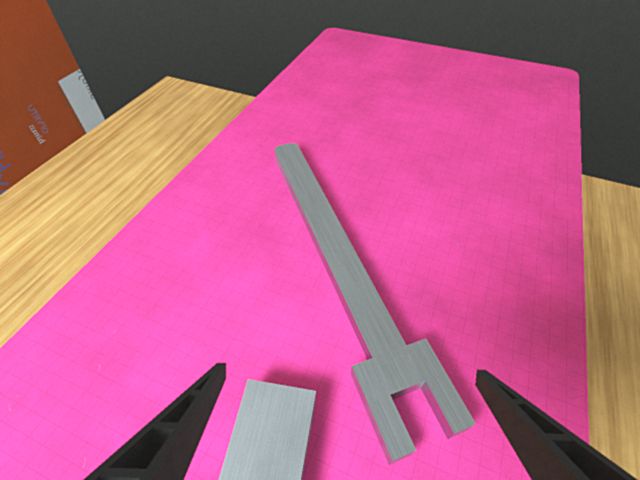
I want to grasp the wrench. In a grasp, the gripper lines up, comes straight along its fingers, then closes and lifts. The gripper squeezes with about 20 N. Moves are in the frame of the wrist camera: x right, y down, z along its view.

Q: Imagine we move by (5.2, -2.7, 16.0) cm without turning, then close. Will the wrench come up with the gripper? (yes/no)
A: no
